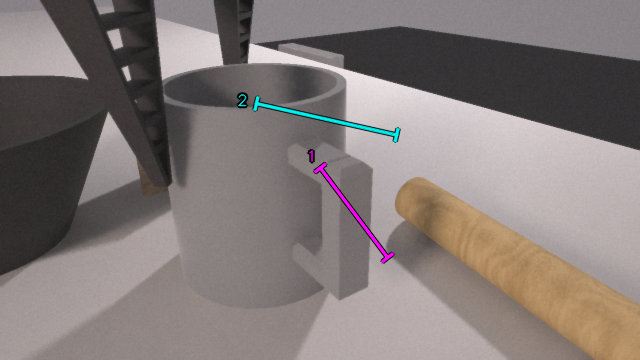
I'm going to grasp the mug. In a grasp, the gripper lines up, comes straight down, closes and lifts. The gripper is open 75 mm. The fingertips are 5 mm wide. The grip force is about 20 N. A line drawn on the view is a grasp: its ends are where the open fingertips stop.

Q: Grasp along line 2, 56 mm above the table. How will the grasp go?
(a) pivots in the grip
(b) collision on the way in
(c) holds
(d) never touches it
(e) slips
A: e
